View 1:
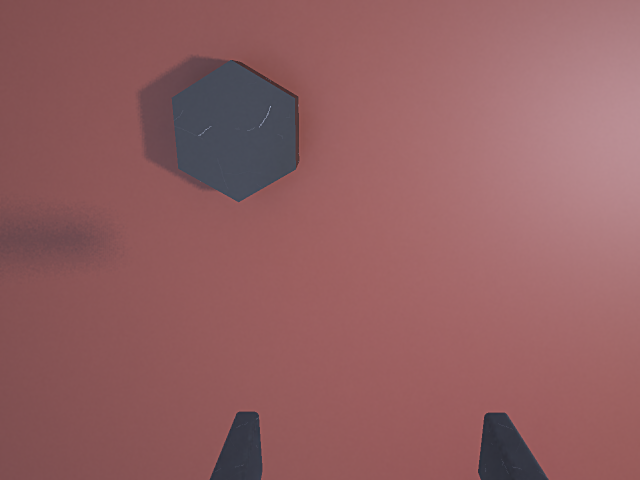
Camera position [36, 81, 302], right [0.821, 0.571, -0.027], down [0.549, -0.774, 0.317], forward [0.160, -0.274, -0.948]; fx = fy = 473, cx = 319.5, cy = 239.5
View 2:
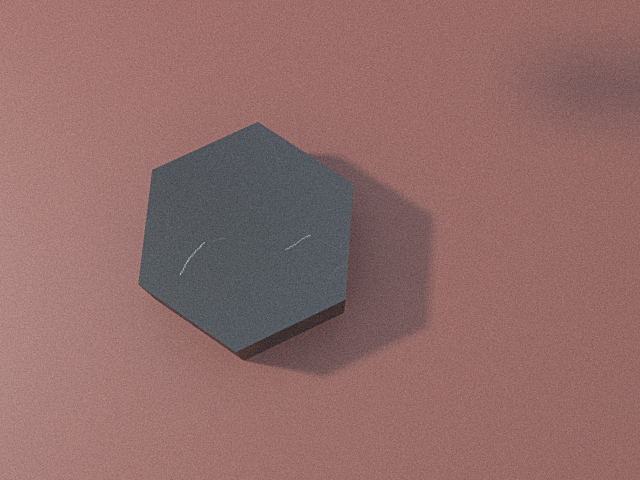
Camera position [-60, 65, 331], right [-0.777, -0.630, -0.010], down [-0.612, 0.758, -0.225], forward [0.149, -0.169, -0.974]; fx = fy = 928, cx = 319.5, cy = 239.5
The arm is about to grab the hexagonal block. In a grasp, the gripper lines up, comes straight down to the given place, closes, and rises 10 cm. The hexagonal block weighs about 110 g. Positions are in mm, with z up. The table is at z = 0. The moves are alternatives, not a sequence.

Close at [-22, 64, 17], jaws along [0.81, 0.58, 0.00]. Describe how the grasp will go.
It slips out as the fingers close.

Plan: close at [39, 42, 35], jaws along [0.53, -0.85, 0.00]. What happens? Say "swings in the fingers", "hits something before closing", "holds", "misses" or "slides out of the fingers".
misses

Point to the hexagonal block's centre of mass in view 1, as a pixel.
[239, 131]
